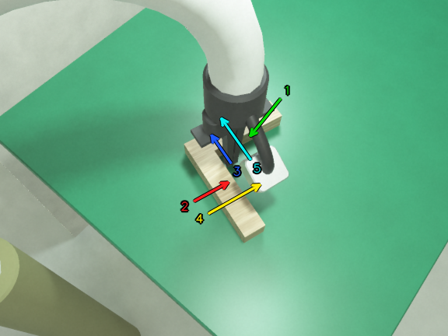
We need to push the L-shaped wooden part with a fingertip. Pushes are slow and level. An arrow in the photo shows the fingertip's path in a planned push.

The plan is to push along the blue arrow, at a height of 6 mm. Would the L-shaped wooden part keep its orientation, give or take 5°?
Yes.

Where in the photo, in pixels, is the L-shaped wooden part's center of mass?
(231, 161)
